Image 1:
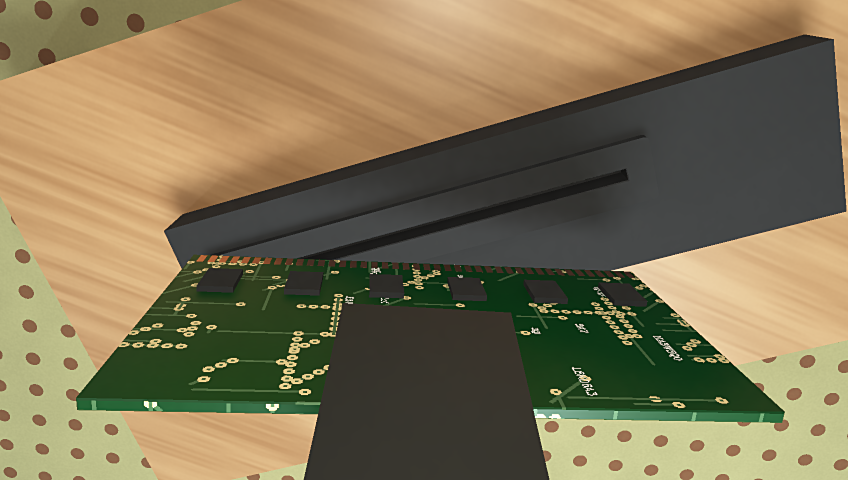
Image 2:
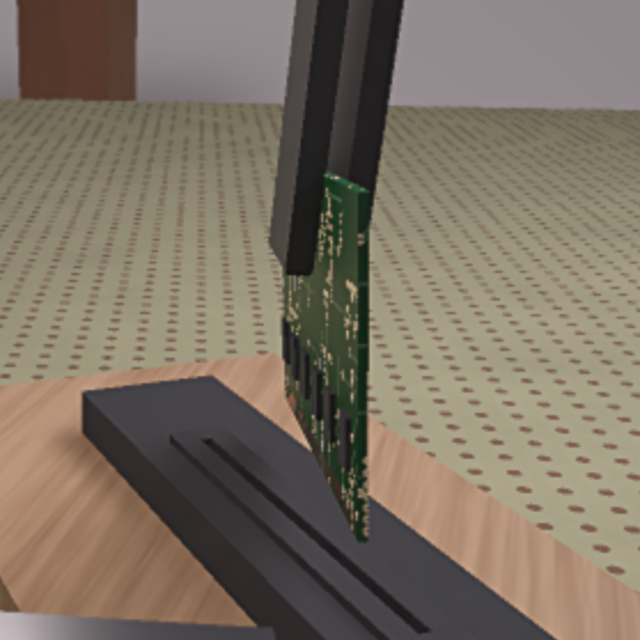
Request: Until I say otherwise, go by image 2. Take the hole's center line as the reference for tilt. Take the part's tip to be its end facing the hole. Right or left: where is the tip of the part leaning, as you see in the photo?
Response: right
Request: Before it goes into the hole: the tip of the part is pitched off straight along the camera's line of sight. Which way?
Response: Toward the lens
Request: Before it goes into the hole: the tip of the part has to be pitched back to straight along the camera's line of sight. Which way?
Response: Away from the lens
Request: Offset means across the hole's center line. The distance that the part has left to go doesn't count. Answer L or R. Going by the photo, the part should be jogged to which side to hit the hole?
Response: L
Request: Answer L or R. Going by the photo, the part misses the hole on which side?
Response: R
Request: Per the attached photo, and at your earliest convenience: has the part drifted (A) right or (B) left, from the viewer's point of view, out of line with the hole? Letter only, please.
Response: A
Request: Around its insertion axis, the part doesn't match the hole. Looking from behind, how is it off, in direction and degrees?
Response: Clockwise by 21°
